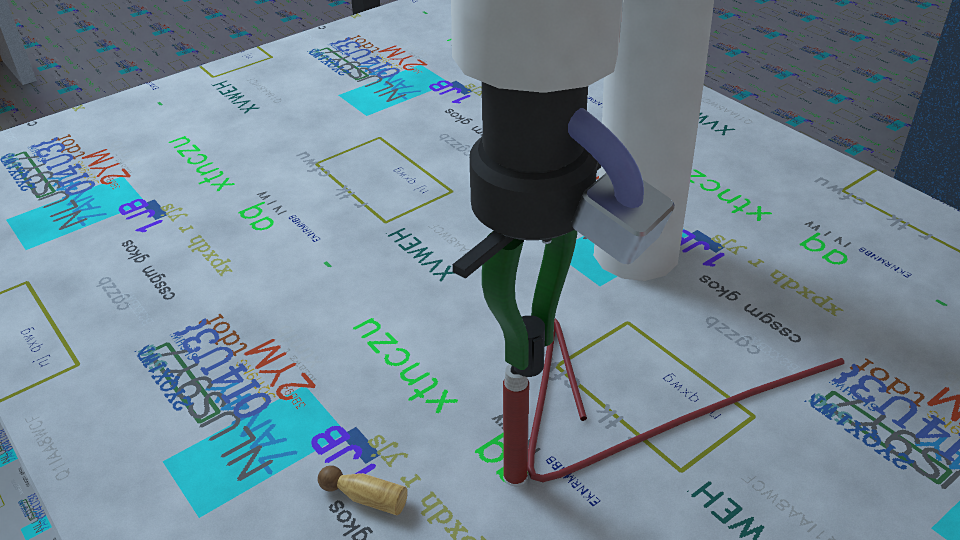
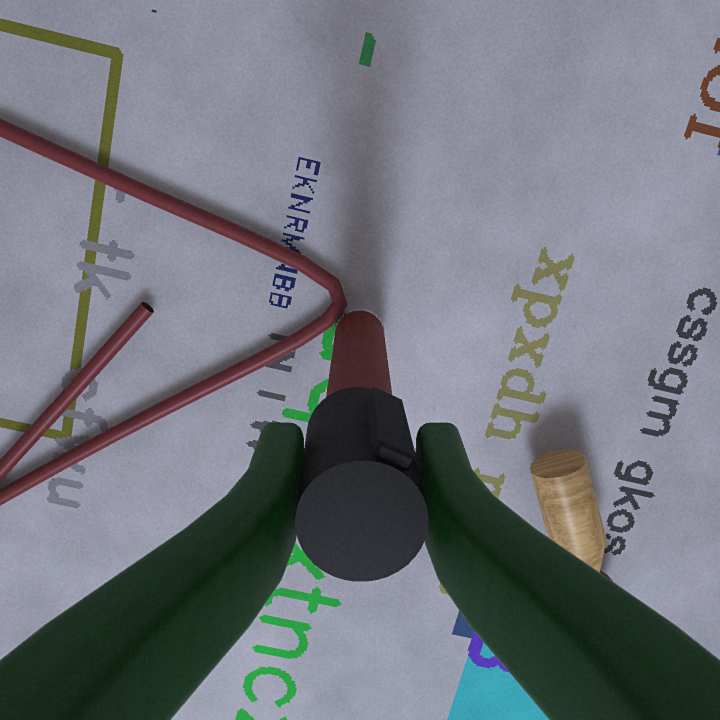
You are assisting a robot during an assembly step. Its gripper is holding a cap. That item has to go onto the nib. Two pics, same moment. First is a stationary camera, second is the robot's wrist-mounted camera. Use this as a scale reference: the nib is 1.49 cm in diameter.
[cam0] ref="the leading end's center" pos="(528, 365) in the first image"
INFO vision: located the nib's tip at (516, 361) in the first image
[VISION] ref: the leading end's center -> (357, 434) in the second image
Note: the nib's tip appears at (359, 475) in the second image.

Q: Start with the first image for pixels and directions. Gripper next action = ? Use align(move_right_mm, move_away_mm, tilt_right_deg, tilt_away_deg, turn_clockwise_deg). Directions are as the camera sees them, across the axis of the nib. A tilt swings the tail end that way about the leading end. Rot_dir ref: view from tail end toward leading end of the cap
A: align(-7.6, 5.1, 0, 2, 0)
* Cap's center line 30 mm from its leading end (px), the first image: (529, 331)
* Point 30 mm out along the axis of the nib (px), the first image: (516, 326)
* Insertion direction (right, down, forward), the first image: [0.02, 0.76, 0.65]
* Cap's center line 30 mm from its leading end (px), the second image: (361, 508)
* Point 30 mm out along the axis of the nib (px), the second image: (359, 559)
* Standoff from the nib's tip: 2 mm
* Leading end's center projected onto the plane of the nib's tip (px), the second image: (357, 430)
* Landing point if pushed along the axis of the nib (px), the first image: (528, 368)
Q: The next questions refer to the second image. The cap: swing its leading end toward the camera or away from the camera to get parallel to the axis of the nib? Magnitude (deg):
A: Toward, 0.8 degrees
